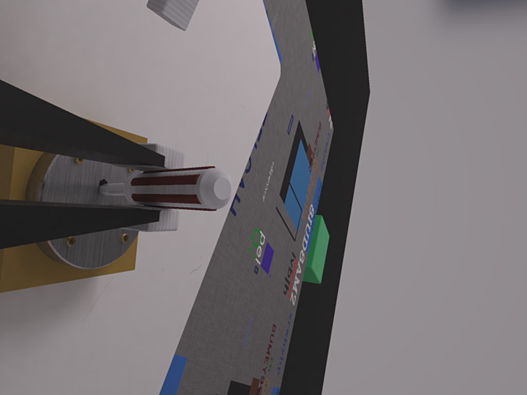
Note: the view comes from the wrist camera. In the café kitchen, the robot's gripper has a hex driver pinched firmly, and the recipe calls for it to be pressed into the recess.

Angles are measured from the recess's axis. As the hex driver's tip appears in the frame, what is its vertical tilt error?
Tip tilted down
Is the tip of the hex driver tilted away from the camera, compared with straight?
Yes
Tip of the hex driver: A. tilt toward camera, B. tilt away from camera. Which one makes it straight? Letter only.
A
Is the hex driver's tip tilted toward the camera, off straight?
No.
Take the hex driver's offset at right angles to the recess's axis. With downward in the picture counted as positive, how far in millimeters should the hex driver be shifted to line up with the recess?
-2 mm
